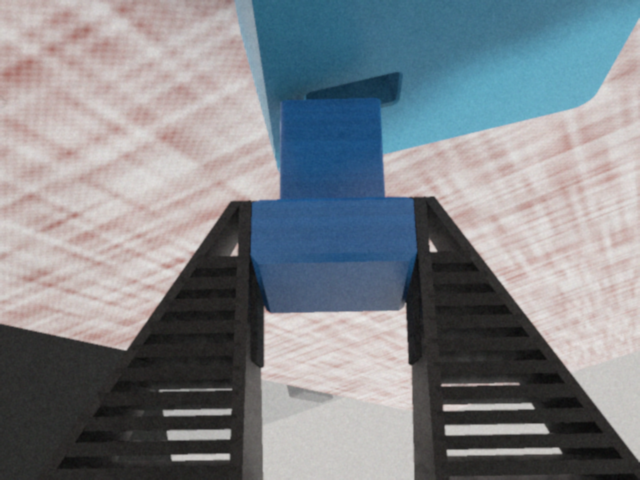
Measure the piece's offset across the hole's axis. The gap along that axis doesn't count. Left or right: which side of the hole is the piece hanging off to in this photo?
left
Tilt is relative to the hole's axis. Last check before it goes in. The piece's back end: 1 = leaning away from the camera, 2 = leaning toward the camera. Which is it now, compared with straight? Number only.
2
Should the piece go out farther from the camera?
Yes
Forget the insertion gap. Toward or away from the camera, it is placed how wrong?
Too much toward the camera
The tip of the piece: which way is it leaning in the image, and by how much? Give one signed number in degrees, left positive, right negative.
-13°
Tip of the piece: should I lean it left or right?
Left.
